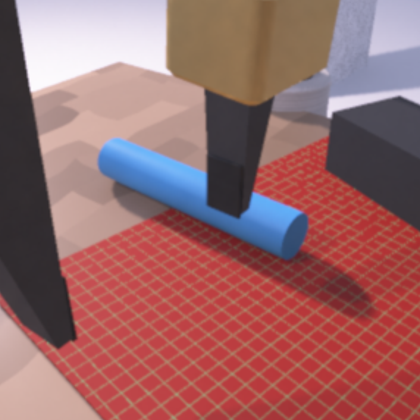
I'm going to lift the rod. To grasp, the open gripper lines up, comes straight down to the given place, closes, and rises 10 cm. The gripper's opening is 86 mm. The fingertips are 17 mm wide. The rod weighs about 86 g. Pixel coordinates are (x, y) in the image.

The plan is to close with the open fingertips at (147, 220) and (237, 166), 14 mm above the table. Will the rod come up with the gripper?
Yes.
